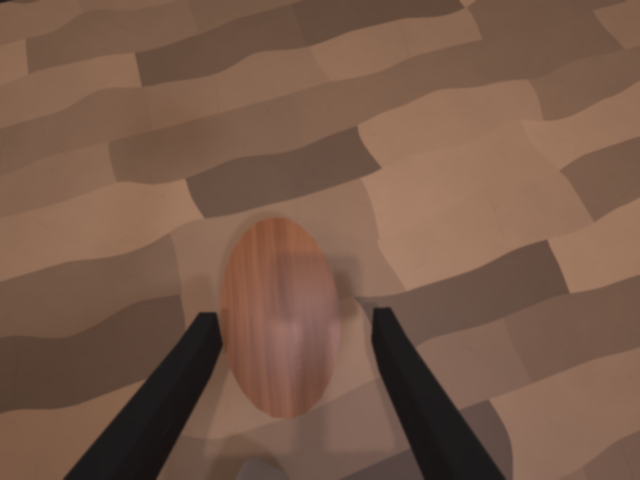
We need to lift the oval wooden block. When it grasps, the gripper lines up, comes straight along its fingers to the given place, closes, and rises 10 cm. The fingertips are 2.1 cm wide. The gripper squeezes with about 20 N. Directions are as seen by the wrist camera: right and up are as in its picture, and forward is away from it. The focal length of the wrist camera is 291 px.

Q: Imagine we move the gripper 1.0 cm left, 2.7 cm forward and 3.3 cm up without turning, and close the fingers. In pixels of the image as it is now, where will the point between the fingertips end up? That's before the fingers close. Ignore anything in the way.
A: [282, 255]

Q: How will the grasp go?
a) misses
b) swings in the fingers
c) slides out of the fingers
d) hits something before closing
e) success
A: e

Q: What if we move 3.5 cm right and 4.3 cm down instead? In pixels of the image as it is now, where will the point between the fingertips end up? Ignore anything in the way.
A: [370, 416]

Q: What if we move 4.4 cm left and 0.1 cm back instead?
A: [204, 327]

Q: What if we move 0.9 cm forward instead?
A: [297, 322]
